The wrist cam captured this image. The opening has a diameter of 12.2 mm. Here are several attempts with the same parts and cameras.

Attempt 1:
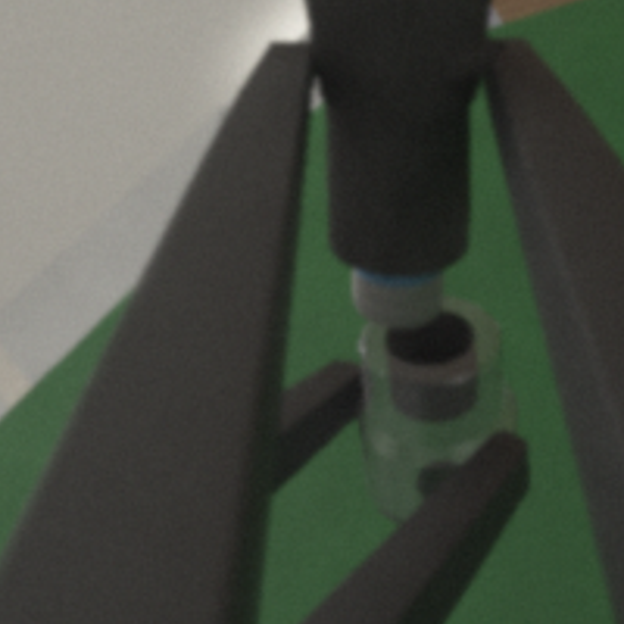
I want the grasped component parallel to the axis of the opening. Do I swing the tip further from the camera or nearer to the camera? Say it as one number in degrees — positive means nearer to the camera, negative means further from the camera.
-3

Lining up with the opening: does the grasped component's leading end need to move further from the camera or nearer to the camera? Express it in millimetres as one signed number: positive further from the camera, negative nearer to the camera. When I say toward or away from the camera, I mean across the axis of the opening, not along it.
5.7
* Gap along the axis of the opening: 9.8 mm

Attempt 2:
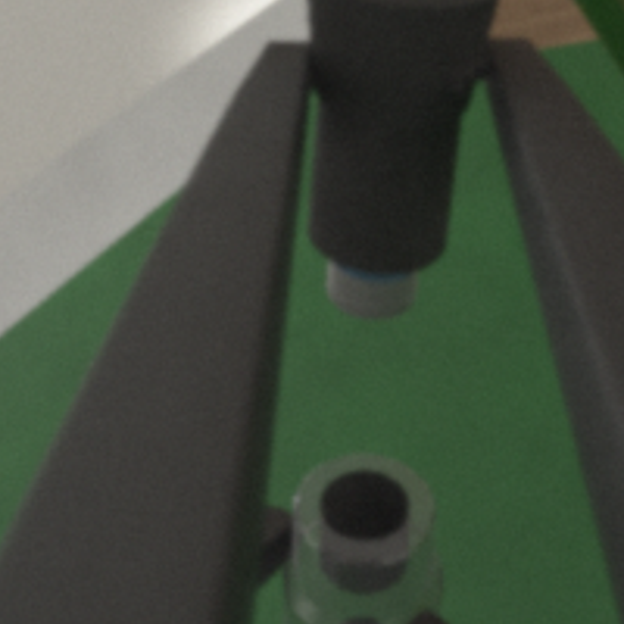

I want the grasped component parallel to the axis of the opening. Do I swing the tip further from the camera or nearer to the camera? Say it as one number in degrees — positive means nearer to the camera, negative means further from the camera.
0

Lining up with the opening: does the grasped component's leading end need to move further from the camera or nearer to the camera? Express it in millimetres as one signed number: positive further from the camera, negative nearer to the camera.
-4.2
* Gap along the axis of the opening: 30.2 mm

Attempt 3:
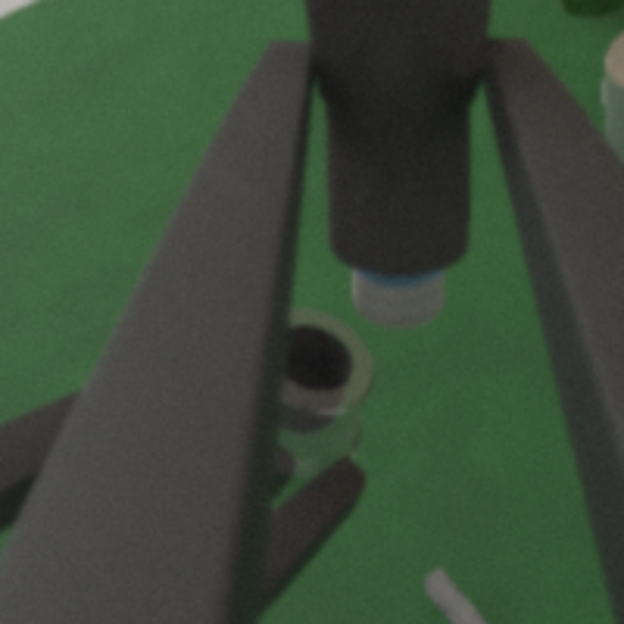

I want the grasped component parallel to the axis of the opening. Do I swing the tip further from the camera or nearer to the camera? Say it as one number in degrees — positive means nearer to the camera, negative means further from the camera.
-8

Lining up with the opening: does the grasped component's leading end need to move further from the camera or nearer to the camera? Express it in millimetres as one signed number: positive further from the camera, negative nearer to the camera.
11.1
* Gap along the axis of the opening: 26.2 mm

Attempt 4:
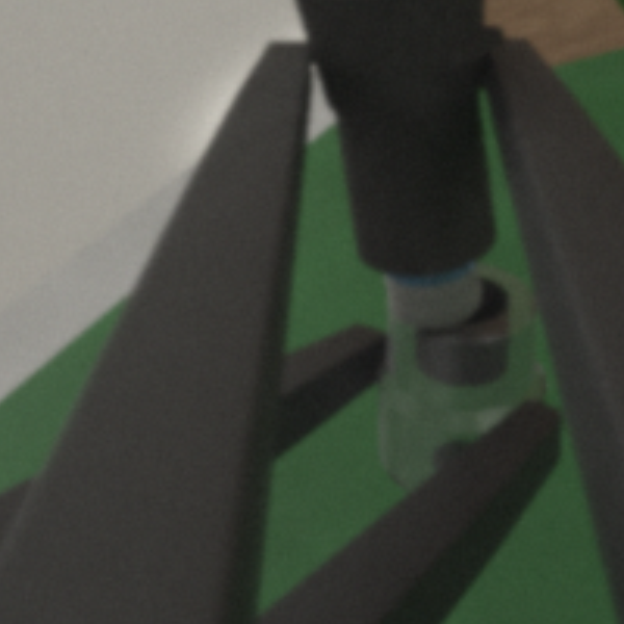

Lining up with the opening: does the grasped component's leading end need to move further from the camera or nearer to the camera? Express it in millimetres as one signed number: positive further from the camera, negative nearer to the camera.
2.9
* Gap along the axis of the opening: 0.9 mm

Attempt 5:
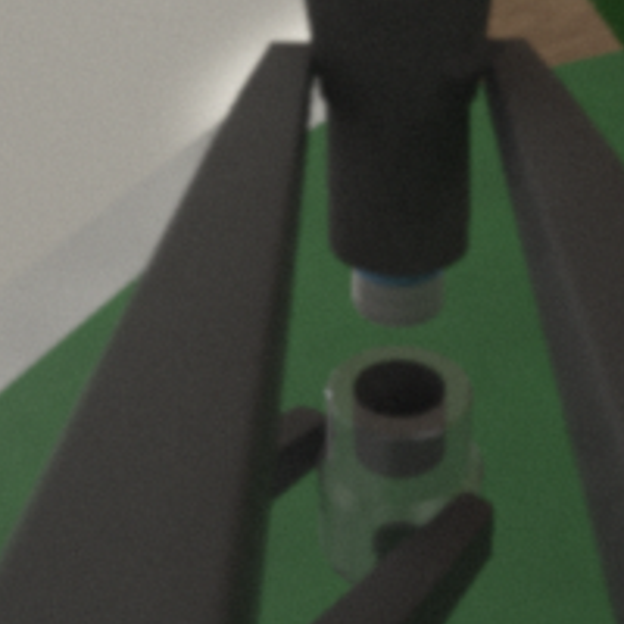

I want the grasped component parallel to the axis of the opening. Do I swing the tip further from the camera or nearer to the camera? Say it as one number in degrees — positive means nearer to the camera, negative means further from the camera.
0

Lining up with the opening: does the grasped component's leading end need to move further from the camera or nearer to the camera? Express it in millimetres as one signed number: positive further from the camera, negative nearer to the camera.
0.0
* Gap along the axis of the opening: 12.5 mm

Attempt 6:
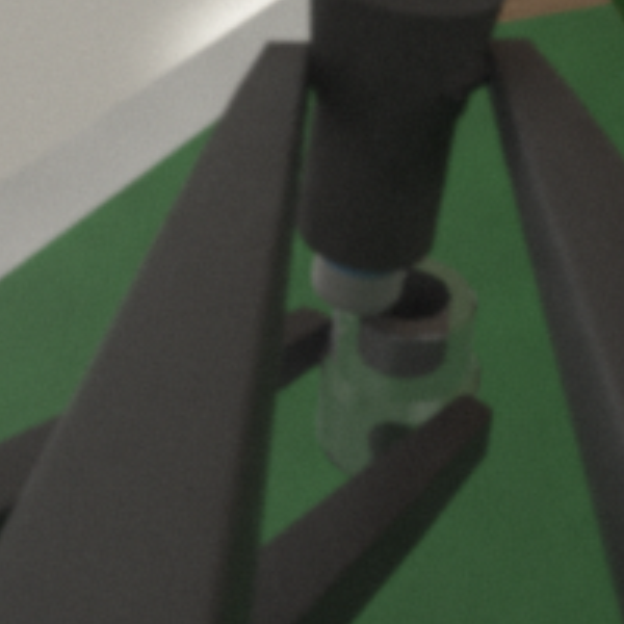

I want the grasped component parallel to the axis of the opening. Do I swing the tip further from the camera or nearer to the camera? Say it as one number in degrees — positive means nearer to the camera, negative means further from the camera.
3

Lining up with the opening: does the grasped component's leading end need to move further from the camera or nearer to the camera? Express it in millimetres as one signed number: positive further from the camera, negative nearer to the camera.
3.8
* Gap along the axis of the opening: 3.0 mm

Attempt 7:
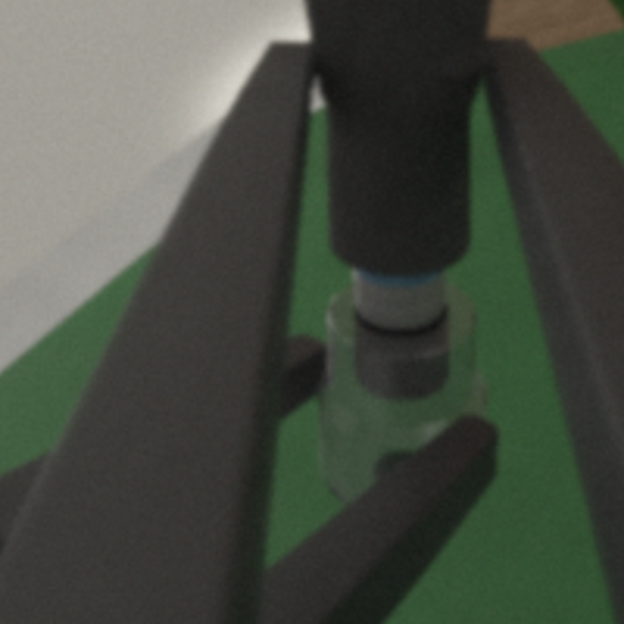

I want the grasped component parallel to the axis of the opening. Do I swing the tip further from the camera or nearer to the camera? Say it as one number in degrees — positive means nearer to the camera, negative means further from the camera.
0

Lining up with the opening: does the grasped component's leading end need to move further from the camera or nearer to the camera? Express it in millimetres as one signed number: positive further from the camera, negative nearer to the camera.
0.0
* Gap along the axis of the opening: 1.1 mm

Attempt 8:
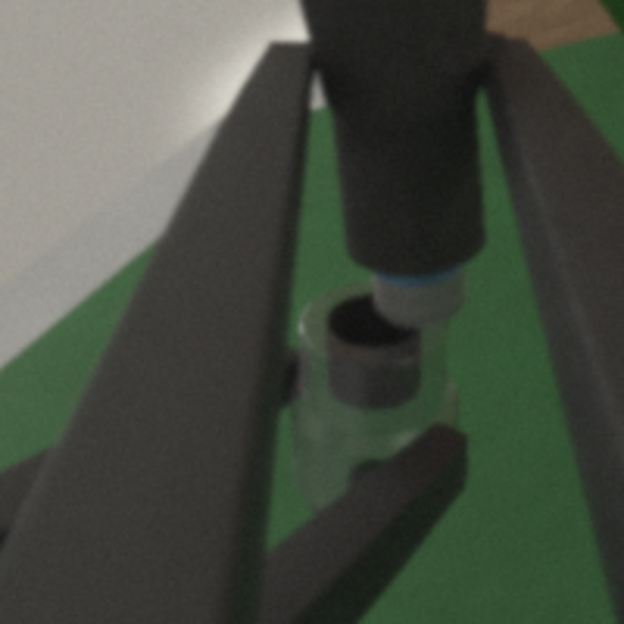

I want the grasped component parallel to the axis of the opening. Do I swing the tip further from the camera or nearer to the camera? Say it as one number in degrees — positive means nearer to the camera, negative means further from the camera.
0

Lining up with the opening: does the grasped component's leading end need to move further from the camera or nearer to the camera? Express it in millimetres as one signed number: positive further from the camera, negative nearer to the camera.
0.1
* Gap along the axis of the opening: 2.8 mm
